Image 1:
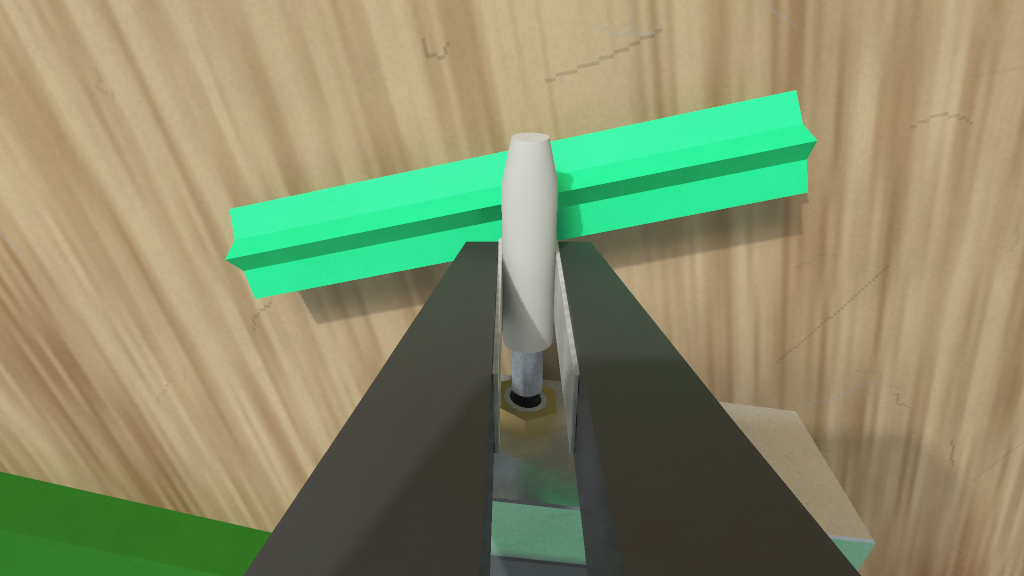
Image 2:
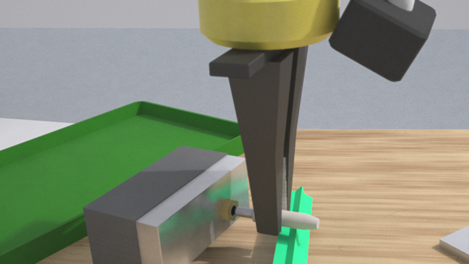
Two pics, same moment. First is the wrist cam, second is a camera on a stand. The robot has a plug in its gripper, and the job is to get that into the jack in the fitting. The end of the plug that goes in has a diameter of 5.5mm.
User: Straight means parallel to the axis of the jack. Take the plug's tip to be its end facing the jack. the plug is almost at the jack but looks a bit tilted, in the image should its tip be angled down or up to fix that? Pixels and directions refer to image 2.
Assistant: its tip should be angled up.

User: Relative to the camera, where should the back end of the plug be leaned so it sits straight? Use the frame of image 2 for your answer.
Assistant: Toward the camera
